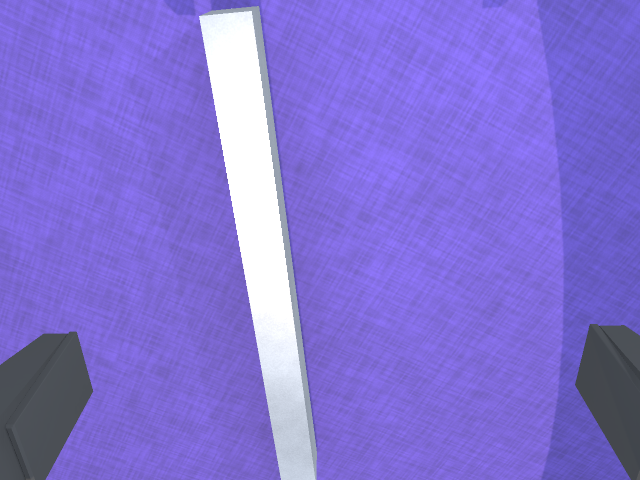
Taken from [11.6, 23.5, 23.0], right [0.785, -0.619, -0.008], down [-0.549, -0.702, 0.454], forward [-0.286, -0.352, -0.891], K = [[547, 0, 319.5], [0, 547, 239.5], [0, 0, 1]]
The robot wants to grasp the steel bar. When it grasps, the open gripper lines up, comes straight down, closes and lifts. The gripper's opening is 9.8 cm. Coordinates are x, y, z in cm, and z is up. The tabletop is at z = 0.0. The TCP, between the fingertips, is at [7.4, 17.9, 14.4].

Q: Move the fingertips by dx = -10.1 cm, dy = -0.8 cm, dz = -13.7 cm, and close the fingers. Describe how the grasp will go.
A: A finger hits the steel bar on the way in.

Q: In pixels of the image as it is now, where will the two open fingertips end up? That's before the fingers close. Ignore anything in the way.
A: [71, 288] and [274, 284]

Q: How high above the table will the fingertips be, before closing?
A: 0.7 cm
